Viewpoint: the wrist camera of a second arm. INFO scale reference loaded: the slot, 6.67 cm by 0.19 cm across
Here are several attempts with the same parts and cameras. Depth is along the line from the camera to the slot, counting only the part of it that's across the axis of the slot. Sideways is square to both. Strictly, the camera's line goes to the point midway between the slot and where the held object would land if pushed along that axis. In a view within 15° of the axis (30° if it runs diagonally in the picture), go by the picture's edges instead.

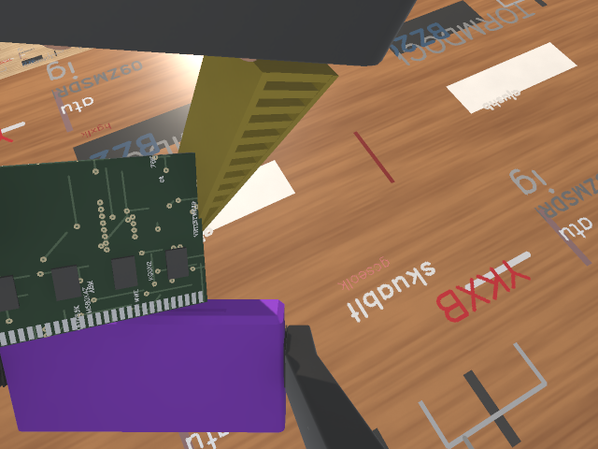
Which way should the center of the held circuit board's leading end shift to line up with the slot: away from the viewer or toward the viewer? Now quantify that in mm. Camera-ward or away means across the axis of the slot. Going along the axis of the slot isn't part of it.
18 mm away
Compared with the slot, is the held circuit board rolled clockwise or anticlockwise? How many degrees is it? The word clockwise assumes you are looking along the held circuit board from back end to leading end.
28° anticlockwise
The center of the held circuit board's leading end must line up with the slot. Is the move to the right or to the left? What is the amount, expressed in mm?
10 mm right
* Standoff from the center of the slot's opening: 6 mm

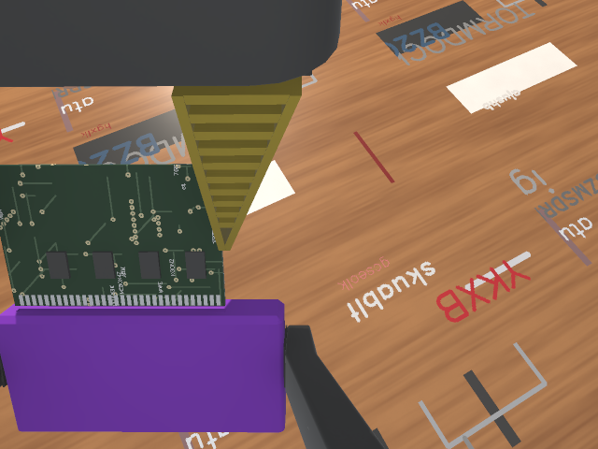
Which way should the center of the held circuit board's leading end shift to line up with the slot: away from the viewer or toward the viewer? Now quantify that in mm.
0 mm
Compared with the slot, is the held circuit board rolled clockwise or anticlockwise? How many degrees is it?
0°
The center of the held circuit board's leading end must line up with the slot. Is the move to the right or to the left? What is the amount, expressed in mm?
0 mm
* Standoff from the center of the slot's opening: 2 mm

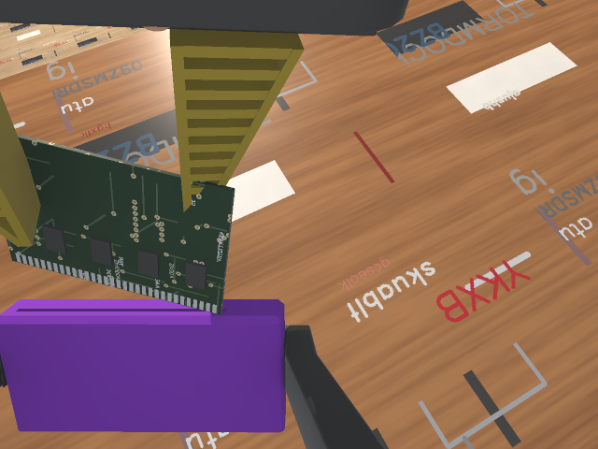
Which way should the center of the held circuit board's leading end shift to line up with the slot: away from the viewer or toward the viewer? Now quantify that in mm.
3 mm away
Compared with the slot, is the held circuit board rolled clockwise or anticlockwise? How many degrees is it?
8° clockwise
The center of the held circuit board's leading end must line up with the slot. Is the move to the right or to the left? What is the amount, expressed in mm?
0 mm
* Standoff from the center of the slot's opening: 10 mm

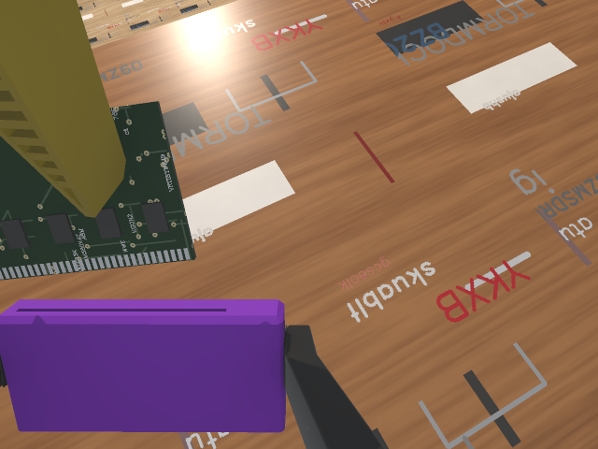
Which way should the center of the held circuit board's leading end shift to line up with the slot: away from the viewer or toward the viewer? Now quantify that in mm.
1 mm away
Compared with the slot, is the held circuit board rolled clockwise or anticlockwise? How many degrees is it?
2° clockwise
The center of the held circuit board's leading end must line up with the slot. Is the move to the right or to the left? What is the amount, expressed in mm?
8 mm right
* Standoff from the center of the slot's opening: 16 mm
